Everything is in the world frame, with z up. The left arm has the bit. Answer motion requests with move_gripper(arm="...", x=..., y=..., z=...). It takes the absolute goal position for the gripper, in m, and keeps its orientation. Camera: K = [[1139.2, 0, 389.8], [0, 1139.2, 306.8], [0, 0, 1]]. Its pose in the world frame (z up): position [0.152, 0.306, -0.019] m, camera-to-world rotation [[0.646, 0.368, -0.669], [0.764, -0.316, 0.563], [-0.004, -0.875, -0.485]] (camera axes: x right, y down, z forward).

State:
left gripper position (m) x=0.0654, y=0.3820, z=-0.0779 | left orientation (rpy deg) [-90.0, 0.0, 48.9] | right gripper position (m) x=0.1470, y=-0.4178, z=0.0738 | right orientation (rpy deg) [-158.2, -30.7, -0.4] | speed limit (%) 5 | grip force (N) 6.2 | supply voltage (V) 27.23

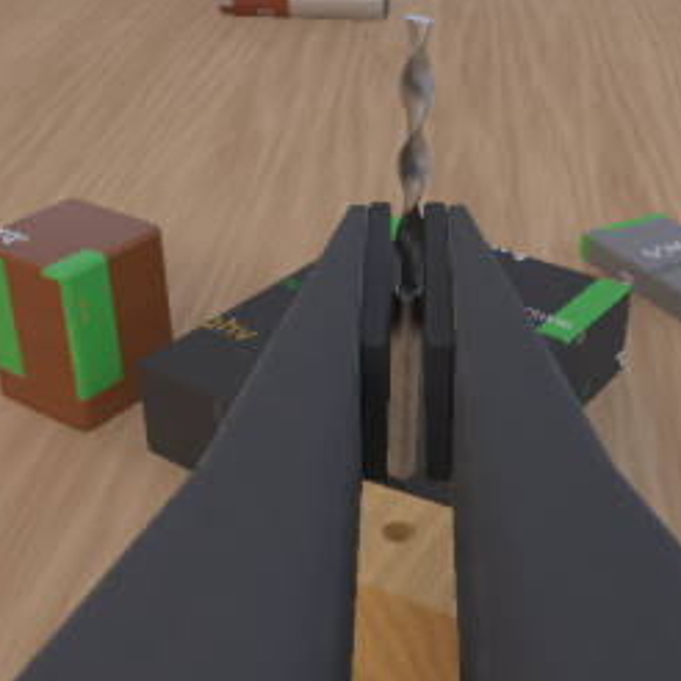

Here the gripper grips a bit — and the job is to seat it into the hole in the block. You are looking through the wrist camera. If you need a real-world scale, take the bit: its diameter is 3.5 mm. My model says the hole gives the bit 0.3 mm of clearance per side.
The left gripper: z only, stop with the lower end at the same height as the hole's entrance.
move_gripper(arm="left", x=0.0654, y=0.3820, z=-0.0894)
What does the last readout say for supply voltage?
27.23 V
